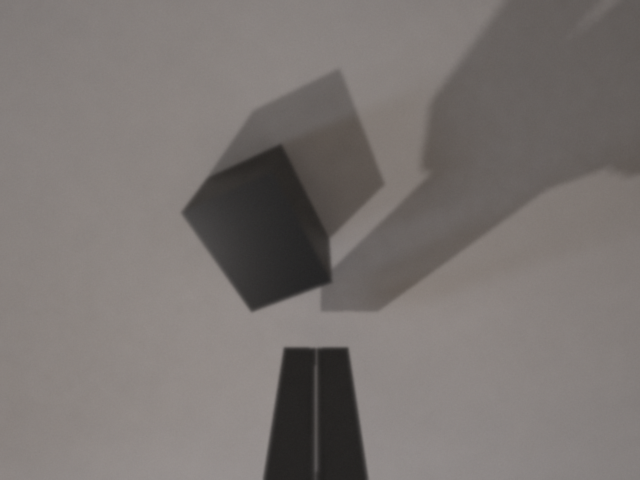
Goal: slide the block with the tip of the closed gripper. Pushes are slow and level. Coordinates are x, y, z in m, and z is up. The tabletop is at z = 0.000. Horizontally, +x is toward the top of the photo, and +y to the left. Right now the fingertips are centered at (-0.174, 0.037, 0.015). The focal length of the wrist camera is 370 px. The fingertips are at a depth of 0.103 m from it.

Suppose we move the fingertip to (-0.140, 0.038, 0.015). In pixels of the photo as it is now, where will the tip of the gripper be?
(311, 258)

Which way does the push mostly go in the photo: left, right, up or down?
up

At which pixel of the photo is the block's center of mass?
(266, 227)

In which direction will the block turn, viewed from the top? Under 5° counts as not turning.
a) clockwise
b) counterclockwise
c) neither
b
